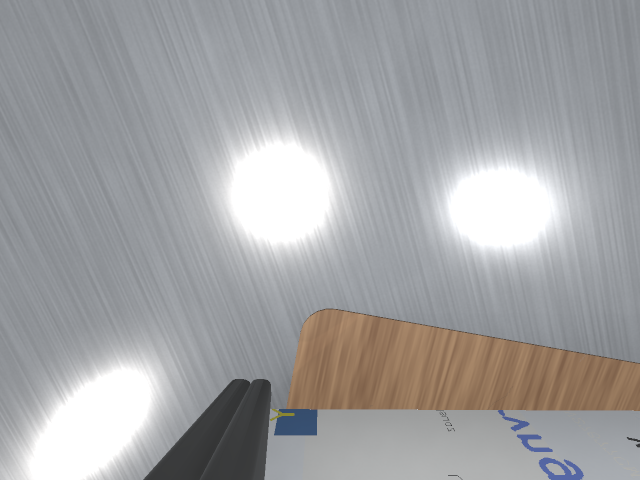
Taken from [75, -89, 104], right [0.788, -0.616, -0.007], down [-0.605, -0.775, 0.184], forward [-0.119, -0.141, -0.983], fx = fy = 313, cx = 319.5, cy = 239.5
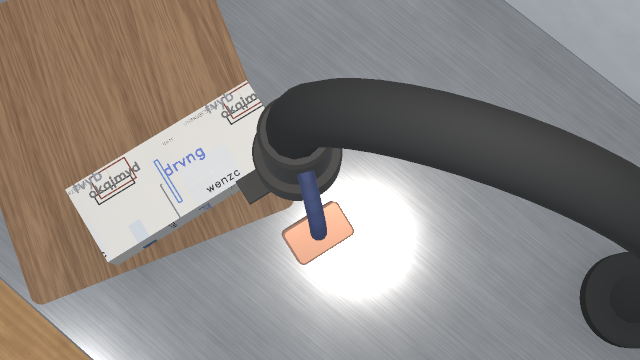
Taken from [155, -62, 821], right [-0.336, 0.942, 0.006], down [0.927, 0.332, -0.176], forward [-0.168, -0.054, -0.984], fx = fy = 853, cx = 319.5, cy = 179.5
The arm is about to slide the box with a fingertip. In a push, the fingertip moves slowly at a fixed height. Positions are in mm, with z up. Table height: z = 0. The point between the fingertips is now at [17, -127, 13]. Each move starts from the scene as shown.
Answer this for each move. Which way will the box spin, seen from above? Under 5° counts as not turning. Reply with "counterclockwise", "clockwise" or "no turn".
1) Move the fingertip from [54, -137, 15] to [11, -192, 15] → counterclockwise
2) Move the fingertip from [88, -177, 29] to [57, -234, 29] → no turn
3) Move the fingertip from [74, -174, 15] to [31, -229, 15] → counterclockwise
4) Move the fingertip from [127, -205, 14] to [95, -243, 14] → clockwise
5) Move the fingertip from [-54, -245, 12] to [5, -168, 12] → clockwise
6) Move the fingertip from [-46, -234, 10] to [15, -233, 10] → clockwise
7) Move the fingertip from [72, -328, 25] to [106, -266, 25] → counterclockwise
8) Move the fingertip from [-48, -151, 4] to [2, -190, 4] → no turn
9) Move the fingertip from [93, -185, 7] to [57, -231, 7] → no turn
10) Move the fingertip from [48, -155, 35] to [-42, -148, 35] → counterclockwise
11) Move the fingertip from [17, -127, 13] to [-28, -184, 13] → counterclockwise
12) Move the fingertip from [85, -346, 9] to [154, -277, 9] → counterclockwise
